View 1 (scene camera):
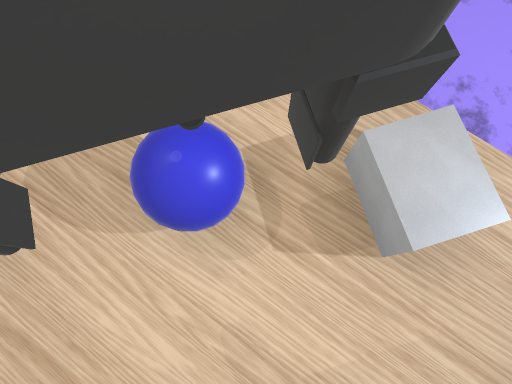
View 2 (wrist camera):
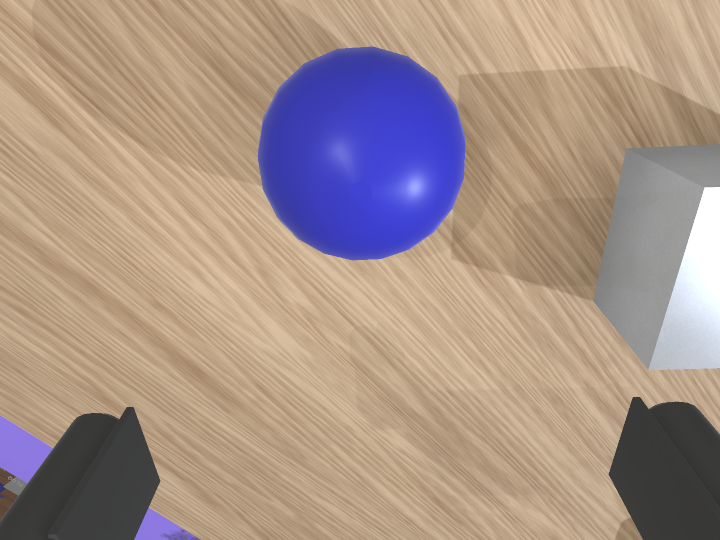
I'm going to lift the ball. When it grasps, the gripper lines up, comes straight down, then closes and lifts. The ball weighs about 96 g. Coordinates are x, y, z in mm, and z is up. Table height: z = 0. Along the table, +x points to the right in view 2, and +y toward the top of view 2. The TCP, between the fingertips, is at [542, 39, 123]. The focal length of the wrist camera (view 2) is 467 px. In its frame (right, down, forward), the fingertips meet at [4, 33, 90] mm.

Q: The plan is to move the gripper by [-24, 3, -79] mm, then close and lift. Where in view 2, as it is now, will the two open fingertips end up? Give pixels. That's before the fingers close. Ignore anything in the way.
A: [172, 253] and [437, 245]

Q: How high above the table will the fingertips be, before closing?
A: 44 mm

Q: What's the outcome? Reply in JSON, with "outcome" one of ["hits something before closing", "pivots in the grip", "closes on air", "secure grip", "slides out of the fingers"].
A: {"outcome": "hits something before closing"}

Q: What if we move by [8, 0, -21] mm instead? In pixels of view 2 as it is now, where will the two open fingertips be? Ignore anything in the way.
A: [220, 372] and [610, 364]
